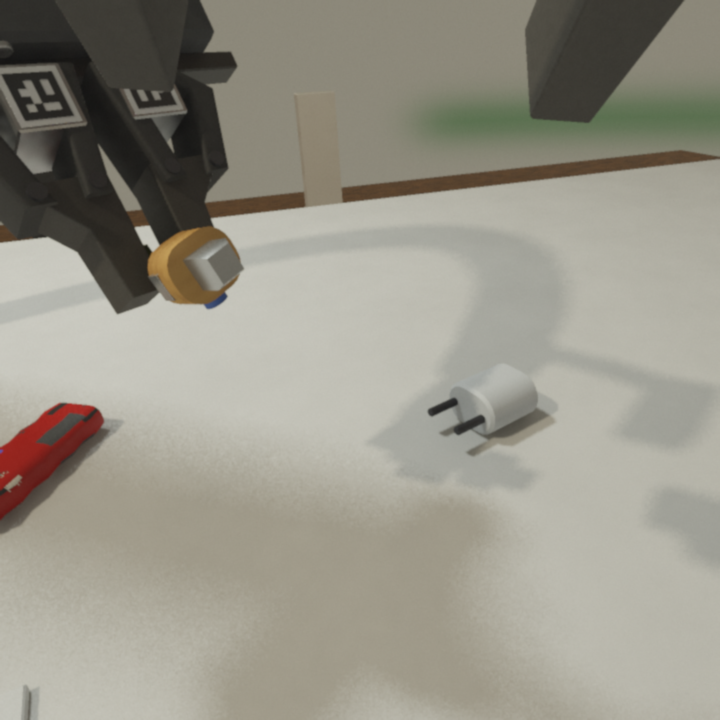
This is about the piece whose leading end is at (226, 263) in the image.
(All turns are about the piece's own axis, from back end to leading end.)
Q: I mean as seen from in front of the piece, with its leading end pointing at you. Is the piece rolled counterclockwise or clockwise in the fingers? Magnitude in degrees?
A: Counterclockwise, 17 deg

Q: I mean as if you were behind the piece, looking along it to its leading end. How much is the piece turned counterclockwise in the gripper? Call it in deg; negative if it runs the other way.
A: -17

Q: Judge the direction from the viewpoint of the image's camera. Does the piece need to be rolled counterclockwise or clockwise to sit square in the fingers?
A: Clockwise
